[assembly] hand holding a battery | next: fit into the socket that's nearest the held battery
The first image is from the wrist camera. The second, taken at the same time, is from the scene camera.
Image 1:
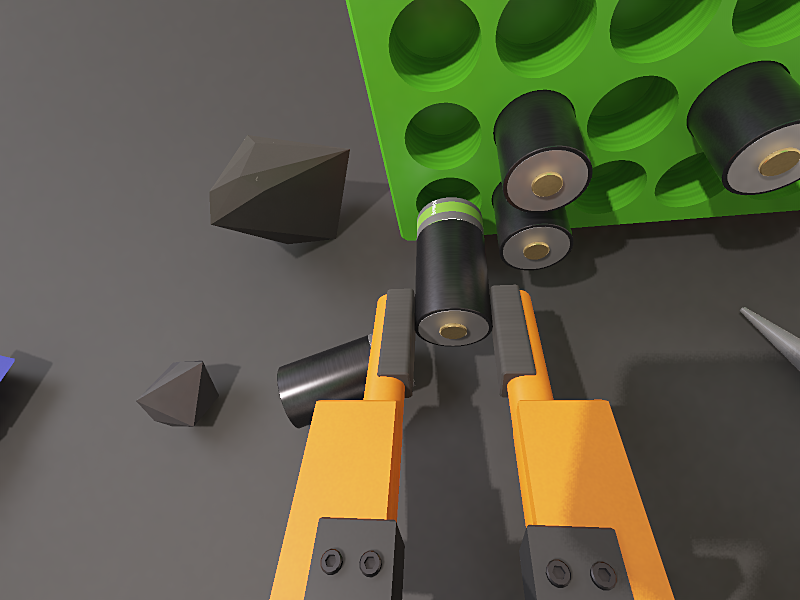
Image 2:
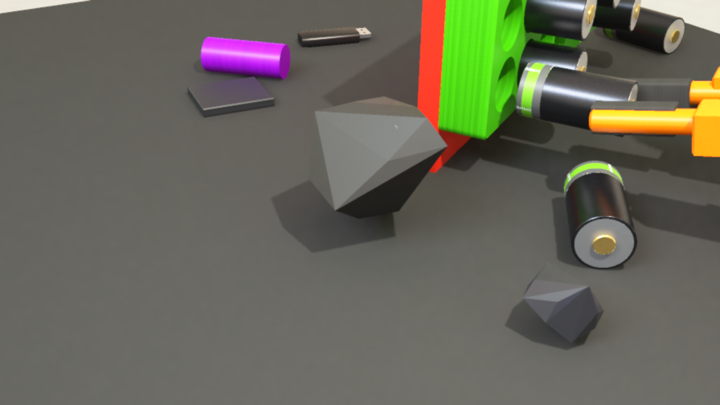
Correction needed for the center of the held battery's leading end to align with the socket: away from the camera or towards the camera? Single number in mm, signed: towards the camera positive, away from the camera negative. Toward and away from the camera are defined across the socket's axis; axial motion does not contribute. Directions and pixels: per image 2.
0.1
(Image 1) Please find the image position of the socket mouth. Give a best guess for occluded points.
(448, 203)
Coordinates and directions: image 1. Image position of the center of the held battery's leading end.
(449, 221)
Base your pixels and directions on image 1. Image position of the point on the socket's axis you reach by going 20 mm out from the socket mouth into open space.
(449, 239)
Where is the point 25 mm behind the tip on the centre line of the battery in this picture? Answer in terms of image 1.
(451, 270)
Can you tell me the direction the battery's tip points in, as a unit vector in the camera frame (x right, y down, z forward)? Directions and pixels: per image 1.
[0.05, -0.82, 0.57]
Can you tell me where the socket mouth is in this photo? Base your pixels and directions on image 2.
(505, 84)
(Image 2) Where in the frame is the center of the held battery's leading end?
(525, 88)
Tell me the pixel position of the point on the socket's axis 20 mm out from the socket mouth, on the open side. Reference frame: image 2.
(545, 92)
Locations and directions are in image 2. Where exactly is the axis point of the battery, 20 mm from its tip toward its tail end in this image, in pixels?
(565, 96)
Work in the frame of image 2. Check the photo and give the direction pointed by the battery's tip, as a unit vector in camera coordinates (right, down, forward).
[-0.87, -0.25, 0.42]
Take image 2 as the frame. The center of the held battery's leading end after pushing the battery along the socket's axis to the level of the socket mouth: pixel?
(505, 84)
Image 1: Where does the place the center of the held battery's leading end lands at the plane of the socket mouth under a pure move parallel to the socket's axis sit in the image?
(448, 203)
